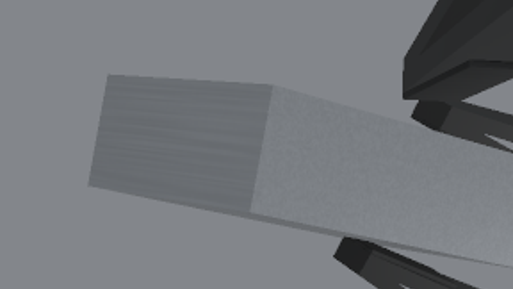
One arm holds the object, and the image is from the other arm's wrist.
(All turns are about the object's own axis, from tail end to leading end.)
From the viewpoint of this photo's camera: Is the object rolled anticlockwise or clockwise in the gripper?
Anticlockwise
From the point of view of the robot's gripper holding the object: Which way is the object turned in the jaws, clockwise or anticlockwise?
Clockwise
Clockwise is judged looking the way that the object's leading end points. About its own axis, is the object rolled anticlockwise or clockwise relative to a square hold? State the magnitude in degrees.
Clockwise, 17.5°
